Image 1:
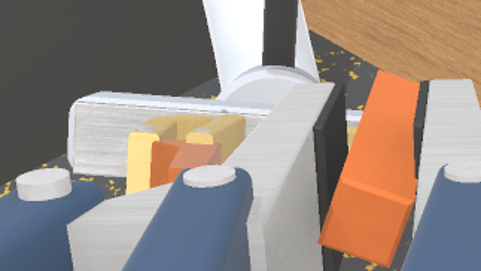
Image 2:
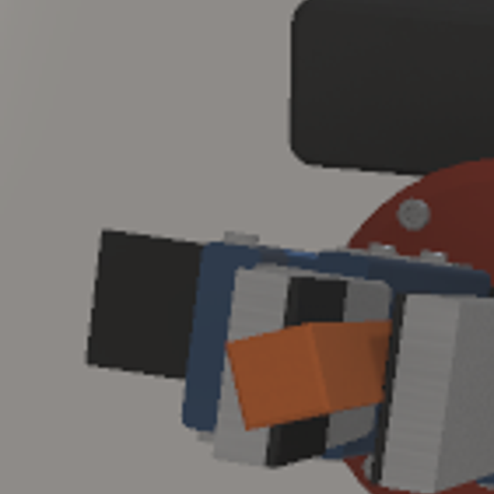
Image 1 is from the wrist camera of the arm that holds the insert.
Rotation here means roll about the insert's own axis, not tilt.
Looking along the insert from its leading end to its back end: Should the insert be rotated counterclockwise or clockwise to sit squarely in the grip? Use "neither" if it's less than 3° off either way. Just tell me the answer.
Clockwise
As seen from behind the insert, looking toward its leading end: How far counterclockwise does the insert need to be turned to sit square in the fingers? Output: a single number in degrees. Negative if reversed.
21
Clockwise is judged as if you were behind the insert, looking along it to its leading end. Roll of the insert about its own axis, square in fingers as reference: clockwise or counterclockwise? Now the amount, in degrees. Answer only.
Clockwise, 21°
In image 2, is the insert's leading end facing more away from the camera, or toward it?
Toward
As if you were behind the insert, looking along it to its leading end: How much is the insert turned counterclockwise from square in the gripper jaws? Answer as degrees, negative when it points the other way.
-21
